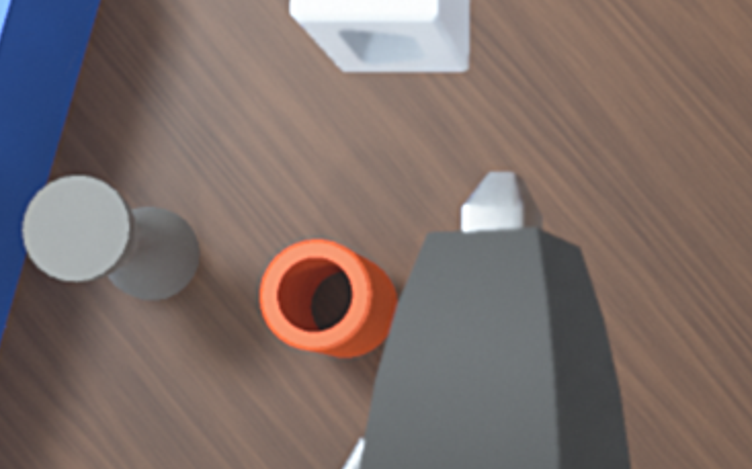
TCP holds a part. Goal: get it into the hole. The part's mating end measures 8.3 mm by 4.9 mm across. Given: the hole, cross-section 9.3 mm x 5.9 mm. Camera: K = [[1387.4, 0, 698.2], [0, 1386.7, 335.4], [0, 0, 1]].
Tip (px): x=507, y=175
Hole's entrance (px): x=385, y=47
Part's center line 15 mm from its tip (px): x=504, y=349
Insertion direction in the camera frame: [0.00, -1.00, 0.10]
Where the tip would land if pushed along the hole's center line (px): x=509, y=70
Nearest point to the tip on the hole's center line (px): x=382, y=158
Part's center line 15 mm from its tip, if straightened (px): x=504, y=349
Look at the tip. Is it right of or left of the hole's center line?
Right
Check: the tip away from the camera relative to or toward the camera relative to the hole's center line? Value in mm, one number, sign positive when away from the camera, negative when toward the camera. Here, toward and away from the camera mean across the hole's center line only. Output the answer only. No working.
5
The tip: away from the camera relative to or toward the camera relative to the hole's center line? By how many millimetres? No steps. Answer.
5 mm away
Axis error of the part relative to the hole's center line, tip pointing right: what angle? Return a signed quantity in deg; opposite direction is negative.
0
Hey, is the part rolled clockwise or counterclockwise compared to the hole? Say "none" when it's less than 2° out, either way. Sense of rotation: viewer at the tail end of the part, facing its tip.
Counterclockwise
